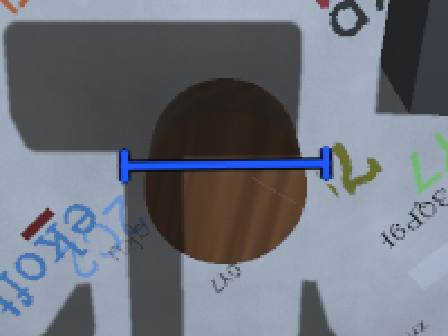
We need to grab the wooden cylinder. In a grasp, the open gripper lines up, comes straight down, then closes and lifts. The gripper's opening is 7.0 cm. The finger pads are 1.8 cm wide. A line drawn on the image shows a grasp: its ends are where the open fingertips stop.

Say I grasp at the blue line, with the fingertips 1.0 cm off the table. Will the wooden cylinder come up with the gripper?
Yes.
